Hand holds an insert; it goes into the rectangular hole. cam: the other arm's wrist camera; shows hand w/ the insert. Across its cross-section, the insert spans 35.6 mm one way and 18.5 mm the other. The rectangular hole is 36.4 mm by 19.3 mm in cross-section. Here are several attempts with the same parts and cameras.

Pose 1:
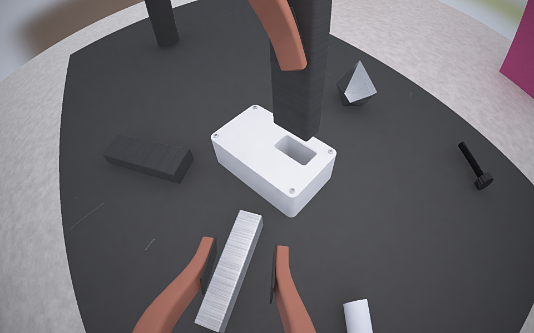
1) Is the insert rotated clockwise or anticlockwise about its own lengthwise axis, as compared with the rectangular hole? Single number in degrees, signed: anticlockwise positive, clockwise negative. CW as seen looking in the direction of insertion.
0
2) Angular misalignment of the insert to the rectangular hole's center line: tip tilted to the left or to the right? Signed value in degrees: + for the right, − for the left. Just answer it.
0
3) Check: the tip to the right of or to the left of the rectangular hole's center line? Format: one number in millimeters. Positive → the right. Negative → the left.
0
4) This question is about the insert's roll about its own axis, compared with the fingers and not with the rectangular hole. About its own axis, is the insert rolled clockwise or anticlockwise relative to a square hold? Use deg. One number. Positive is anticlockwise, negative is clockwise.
-23
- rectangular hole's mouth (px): (295, 148)
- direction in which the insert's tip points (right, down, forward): [0.05, 0.60, 0.80]

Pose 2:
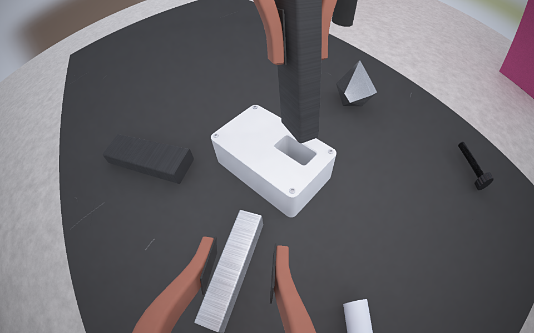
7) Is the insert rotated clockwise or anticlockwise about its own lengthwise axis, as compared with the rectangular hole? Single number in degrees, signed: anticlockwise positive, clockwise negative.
-23
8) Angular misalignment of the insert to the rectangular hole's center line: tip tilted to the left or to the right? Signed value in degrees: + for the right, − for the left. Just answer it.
3
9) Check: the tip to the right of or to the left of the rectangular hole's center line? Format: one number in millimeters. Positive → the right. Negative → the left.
3
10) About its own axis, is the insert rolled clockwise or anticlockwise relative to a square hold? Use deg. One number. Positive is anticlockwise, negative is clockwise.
9
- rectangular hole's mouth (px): (295, 148)
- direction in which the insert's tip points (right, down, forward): [0.09, 0.68, 0.73]

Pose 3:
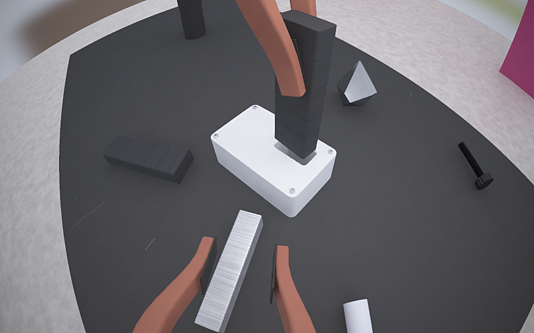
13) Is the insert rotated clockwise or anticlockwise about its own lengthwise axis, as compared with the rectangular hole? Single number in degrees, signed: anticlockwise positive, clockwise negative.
-4
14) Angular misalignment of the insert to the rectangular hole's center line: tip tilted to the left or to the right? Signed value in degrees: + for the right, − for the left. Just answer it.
-2
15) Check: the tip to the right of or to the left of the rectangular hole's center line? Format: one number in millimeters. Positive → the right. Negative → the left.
0
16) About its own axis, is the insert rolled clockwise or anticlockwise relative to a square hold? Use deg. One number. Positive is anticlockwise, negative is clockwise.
-19
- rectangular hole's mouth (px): (295, 148)
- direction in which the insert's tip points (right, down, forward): [0.01, 0.59, 0.81]

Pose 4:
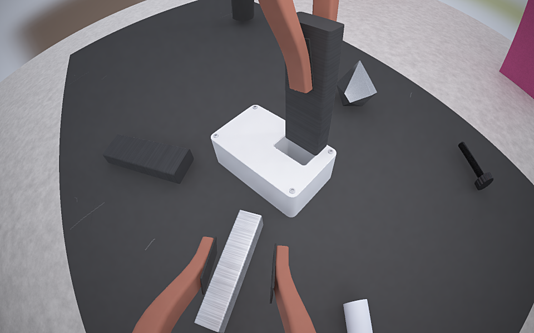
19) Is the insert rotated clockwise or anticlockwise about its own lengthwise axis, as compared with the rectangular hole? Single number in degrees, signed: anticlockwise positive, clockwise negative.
0
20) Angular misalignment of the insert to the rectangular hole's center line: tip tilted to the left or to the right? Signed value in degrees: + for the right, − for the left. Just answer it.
0
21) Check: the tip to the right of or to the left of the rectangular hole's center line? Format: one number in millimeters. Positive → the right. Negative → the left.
9
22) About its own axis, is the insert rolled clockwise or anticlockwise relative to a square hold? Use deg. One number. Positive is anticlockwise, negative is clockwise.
0
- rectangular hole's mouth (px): (295, 148)
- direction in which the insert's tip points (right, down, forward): [0.05, 0.60, 0.80]

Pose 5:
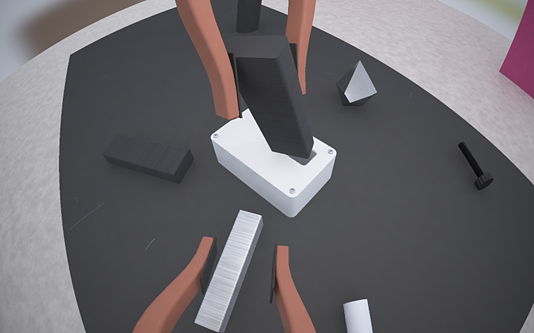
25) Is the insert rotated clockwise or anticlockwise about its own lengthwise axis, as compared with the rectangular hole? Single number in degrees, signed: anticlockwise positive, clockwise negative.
20
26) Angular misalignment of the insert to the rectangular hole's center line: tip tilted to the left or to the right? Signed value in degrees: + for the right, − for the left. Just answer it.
11
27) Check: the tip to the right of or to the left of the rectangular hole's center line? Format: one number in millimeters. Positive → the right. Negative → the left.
-2
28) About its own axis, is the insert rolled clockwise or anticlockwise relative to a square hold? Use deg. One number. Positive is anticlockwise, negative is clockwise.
27
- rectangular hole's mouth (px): (295, 148)
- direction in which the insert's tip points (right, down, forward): [0.27, 0.41, 0.87]

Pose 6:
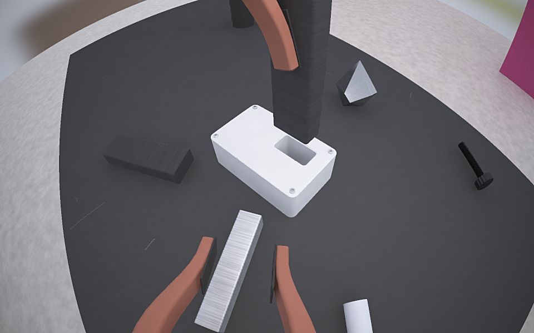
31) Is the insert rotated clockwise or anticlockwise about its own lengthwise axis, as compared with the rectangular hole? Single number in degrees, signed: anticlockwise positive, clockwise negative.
0
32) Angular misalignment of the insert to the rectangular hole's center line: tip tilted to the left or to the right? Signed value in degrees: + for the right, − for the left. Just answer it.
0
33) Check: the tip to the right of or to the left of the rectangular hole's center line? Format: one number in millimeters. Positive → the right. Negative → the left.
0
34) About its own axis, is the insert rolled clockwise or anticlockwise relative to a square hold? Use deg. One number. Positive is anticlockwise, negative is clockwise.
0
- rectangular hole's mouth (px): (295, 148)
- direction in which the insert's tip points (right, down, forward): [0.05, 0.60, 0.80]

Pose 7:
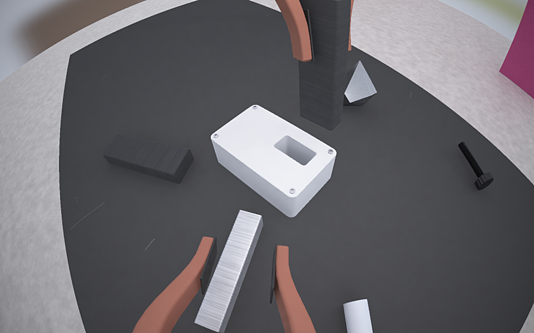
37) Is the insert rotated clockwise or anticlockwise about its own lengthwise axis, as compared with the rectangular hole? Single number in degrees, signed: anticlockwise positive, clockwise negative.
1
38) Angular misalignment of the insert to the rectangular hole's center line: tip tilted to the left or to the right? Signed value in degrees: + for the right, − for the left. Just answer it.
3
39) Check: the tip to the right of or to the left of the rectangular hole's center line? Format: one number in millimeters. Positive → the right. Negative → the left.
20
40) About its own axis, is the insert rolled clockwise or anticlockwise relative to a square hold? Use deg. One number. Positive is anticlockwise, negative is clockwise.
22
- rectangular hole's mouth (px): (295, 148)
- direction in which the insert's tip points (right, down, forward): [0.10, 0.63, 0.77]

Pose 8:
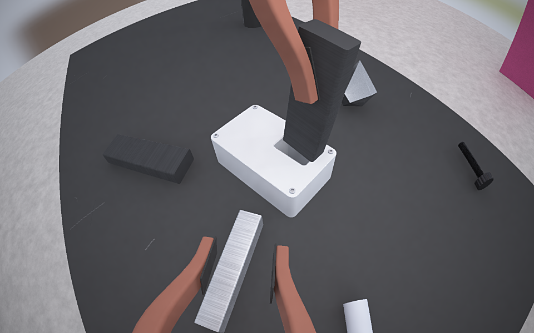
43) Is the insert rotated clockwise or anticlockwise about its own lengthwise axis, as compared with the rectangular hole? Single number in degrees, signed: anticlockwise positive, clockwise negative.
-2
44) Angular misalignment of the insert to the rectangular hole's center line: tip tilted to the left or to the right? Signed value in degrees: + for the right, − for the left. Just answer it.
-6
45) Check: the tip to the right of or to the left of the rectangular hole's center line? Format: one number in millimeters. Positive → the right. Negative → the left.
7
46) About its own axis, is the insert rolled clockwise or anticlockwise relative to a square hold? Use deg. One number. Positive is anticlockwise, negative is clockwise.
0
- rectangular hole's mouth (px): (295, 148)
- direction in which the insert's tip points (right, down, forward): [-0.04, 0.53, 0.85]
